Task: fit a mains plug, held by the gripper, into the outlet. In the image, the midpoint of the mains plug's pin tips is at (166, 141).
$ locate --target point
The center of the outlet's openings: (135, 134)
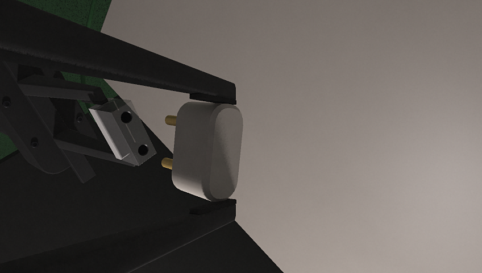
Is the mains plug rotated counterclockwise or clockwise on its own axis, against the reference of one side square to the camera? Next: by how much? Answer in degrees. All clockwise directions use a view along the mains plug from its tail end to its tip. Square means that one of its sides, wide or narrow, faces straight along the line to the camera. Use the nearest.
Counterclockwise, 9°

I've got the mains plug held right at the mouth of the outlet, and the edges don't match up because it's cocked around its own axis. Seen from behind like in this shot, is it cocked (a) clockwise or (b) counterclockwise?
a

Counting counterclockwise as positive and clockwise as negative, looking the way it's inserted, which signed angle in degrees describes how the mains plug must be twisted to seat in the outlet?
34°

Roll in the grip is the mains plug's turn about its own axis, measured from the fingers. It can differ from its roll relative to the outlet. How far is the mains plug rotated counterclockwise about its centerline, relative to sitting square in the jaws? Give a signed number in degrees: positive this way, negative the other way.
-1

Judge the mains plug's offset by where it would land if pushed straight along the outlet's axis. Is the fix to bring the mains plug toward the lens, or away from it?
Toward the lens, 2 mm.

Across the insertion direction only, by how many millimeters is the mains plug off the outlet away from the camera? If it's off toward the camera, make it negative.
+2 mm
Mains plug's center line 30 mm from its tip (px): (210, 150)
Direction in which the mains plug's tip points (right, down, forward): [-0.72, -0.12, 0.69]

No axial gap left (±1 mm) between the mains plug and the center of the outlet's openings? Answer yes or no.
No
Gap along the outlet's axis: 24 mm
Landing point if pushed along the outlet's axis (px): (138, 134)
